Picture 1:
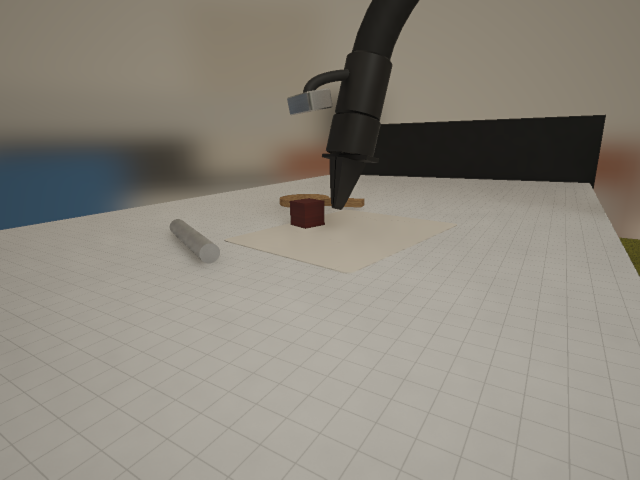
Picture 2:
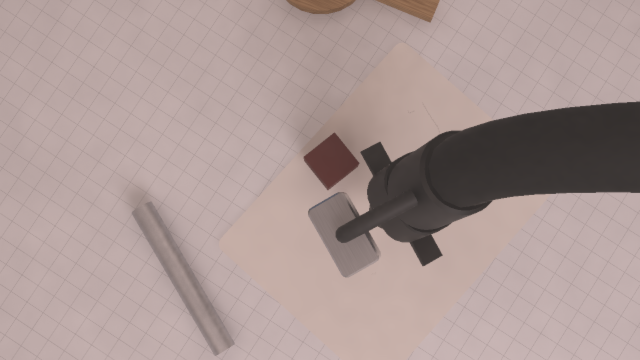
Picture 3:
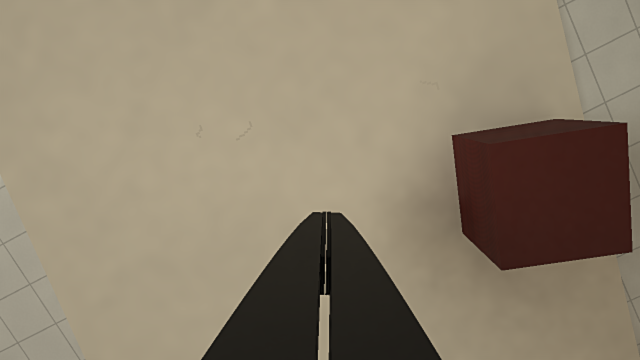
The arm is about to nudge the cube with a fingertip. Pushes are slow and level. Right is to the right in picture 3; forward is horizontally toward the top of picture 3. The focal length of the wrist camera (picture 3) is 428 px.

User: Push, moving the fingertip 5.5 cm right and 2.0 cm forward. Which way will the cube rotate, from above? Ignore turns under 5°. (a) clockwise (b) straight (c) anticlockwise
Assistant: a

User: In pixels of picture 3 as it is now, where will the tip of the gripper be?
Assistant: [508, 167]

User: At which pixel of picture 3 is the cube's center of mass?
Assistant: [531, 186]
